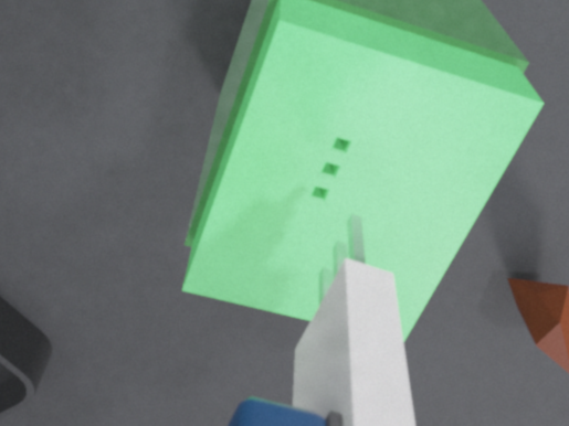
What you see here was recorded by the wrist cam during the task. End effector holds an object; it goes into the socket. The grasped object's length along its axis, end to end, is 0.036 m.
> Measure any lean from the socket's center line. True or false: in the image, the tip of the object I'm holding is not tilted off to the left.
True
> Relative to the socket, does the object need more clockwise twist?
No.
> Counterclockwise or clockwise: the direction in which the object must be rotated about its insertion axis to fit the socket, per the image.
counterclockwise
